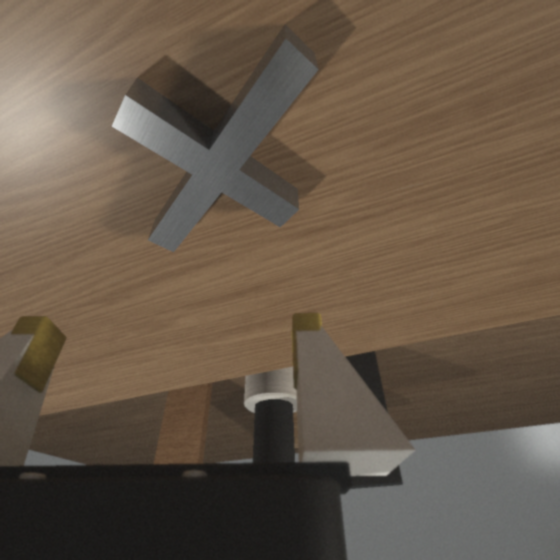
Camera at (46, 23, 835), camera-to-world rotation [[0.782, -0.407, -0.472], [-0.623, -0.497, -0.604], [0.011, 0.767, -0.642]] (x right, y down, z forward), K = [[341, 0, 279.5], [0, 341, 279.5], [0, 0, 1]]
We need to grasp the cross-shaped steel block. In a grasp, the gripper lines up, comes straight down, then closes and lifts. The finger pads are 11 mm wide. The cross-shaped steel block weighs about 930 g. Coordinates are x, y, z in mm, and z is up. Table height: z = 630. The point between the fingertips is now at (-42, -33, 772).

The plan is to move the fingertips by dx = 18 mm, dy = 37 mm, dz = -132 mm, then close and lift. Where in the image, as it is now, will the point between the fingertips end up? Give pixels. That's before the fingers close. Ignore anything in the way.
(186, 56)

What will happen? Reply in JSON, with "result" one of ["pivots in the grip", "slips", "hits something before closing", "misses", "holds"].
{"result": "hits something before closing"}

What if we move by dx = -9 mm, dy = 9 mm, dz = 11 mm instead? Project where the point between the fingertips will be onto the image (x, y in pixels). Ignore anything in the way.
(128, 353)

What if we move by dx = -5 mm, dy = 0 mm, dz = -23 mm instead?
(178, 279)

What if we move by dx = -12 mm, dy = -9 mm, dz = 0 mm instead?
(173, 346)
